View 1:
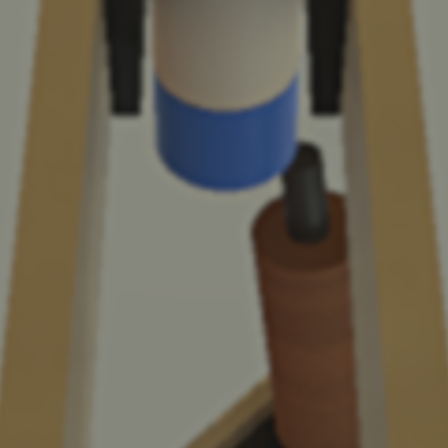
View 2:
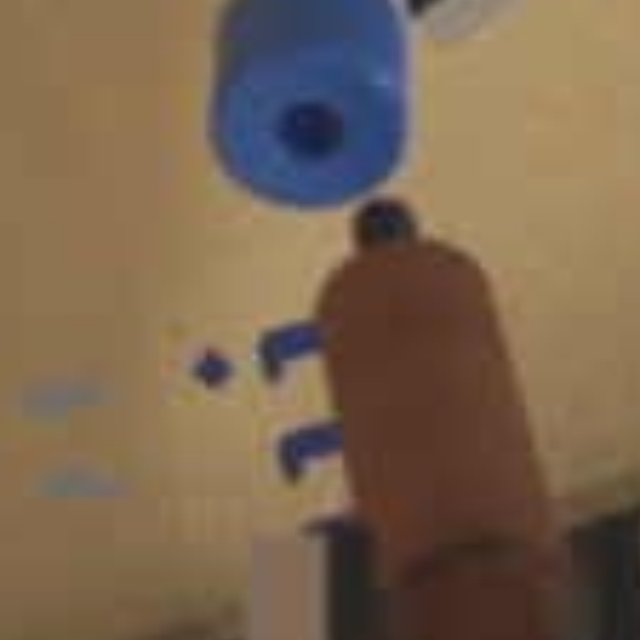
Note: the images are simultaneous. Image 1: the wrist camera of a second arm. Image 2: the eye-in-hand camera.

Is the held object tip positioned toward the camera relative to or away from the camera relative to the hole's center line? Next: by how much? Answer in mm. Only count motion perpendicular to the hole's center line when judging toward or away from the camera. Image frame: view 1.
away, 0.8 mm
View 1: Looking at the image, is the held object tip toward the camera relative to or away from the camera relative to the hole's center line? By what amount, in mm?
away, 0.8 mm
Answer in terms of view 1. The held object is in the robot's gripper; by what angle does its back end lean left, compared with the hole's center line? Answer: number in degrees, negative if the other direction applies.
-6.4
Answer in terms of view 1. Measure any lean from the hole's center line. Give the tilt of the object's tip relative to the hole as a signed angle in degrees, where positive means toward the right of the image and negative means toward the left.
-6.4°
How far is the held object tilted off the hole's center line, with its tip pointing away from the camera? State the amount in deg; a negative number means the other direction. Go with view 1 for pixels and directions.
5.1
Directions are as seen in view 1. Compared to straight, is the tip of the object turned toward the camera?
No
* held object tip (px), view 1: (300, 155)
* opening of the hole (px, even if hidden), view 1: (225, 141)
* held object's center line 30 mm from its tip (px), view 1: (330, 418)
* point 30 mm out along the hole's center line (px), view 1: (225, 383)
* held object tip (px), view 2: (382, 220)
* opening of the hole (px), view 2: (308, 134)
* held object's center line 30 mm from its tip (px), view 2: (476, 605)
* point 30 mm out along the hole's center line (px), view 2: (296, 510)
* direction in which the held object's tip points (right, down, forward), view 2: [-0.16, -0.65, 0.74]
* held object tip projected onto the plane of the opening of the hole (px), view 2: (382, 197)
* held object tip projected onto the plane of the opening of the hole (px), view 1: (301, 135)
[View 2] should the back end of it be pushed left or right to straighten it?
left
